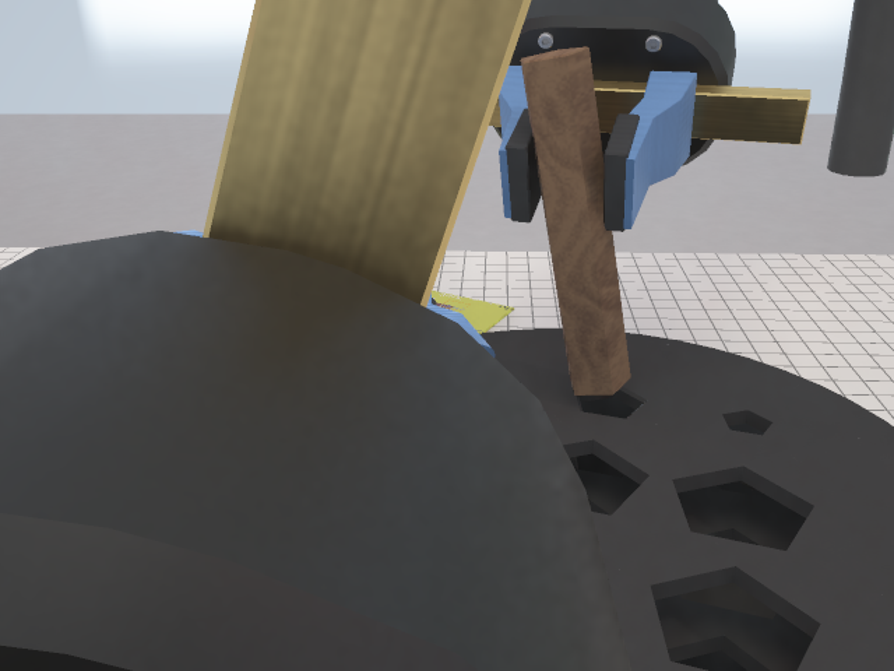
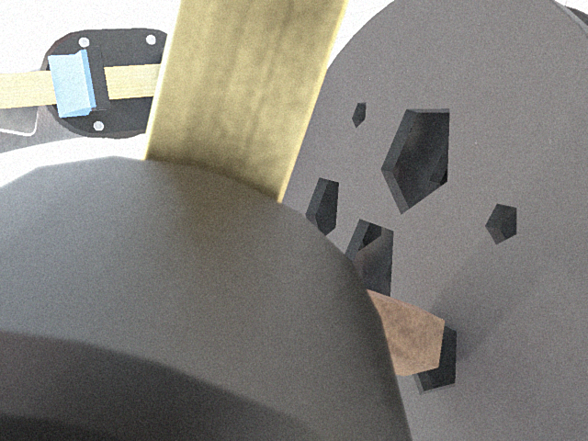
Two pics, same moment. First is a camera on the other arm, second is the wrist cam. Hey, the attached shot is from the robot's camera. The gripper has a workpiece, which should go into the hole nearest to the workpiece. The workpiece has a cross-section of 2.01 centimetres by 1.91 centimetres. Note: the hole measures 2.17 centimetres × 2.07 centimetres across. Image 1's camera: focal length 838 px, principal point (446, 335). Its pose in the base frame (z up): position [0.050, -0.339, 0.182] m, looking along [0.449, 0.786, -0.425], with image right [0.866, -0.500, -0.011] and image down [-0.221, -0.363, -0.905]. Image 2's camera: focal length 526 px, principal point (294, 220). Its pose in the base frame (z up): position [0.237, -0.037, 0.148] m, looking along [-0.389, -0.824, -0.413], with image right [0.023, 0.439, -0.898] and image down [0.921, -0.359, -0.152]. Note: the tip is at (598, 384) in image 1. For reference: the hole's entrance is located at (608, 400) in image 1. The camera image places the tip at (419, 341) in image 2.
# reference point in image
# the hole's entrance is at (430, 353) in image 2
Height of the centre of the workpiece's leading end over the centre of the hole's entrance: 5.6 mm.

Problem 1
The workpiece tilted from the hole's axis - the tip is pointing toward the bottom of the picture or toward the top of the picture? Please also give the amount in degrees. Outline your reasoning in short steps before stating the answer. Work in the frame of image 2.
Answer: Tip at (419, 341)
10 mm back along its center line: (393, 333)
If it were straight, that would be at (390, 339)
The difference has a component of 5.9 px toward the top of the picture
At about 3.77 px/mm, that's 5.9 / 3.77 = 1.6 mm
Its tail end leans asin(1.6 / 10) = 9° that way, so its tip points toward the bottom of the picture
So: 9° down

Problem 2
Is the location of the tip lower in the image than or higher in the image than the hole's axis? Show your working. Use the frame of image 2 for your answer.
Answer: Tip at (419, 341), hole at (430, 353)
Gap along the axis ≈ 5.6 mm
Pushed straight in, it lands at (435, 342)
Its miss has a component of 11.3 px toward the top of the picture
Scale that way ≈ 3.61 px/mm
Offset = 11.3 / 3.61 = 3.1 mm
So: higher

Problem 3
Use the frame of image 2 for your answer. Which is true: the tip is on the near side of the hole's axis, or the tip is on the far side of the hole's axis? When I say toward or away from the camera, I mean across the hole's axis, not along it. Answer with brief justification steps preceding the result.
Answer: Image 2: tip at (419, 341), hole at (430, 353)
Image 1: tip at (598, 384), hole at (608, 400)
Let g be the gap along the axis, d the offset away from image 2's camera, and s the offset downward in image 2
s ≈ -3.1 mm
In image 2 it looks 3.0 mm out along the axis: 0.77 g + 0.64 d + 0.01 s = 3.0
In image 1 it looks 4.9 mm out along the axis: 0.87 g - 0.42 d + 0.25 s = 4.9
Solving: g = 5.6 mm, d = -2.0 mm
So: near side

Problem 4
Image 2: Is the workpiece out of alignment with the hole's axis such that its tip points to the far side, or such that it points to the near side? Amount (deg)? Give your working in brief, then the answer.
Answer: Tip at (419, 341)
10 mm back along its center line: (393, 333)
If it were straight, that would be at (390, 339)
The difference has a component of 2.4 px to the near side
At about 2.21 px/mm, that's 2.4 / 2.21 = 1.1 mm
Its tail end leans asin(1.1 / 10) = 6° that way, so its tip points to the far side
So: 6° to the far side
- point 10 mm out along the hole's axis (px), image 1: (611, 373)
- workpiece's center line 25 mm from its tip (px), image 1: (588, 313)
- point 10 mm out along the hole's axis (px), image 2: (402, 352)
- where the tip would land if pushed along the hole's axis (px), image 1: (597, 398)
